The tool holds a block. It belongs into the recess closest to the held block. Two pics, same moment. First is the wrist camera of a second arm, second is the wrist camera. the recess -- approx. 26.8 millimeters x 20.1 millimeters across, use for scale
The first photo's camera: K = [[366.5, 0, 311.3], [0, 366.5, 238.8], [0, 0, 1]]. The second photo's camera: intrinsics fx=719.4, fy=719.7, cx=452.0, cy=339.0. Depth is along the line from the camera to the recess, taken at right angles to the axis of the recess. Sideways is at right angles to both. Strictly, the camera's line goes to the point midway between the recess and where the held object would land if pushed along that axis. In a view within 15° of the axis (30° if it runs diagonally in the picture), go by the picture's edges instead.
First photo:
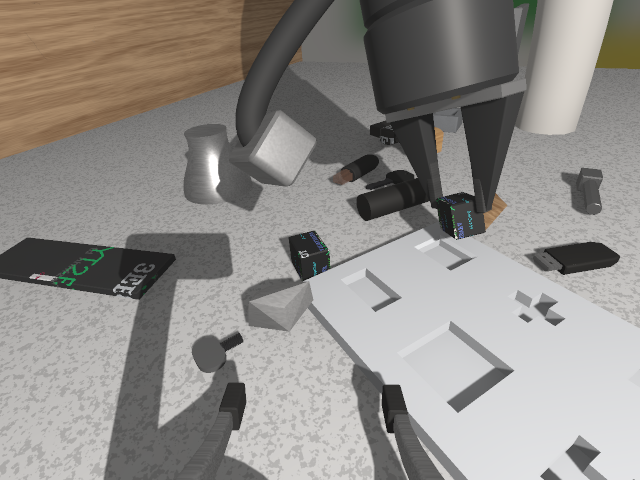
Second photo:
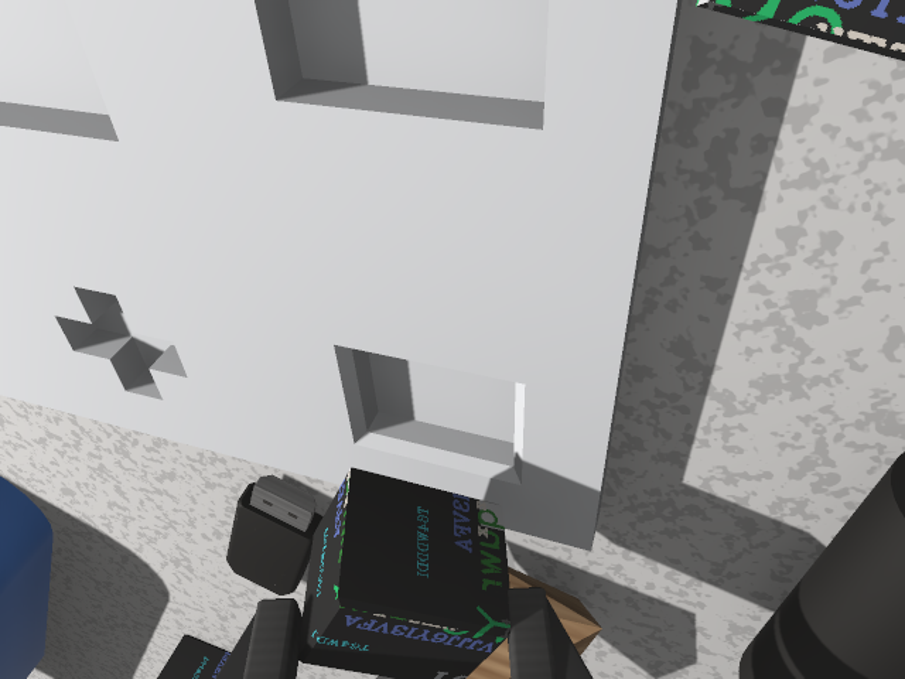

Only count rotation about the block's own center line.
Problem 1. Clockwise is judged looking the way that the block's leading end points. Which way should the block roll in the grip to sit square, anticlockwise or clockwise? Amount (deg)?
anticlockwise, 27°
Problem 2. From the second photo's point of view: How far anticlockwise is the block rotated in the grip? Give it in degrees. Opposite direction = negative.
-27
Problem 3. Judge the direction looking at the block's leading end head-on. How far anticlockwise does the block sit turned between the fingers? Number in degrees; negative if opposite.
+27
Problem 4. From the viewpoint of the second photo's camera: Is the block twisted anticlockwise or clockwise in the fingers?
clockwise
